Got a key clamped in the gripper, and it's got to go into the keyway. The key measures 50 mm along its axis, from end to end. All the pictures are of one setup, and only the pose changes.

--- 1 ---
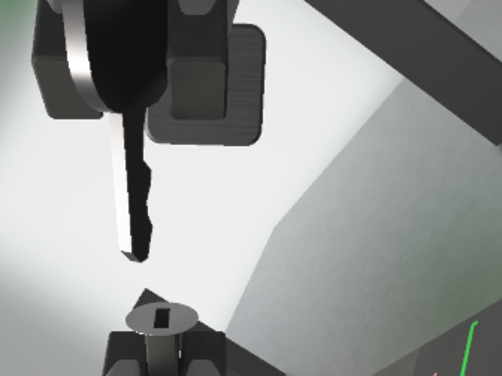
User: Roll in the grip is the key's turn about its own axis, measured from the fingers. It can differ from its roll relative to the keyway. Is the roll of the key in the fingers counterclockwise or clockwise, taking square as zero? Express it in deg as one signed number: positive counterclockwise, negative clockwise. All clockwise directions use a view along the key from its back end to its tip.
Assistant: -28.5
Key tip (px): (138, 259)
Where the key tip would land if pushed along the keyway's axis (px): (143, 316)

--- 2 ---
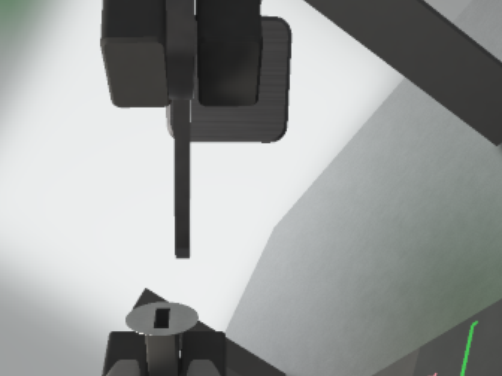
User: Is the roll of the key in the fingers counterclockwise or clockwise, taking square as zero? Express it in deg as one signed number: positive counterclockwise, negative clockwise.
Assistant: 0.0
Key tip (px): (182, 256)
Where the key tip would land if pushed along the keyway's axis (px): (186, 330)
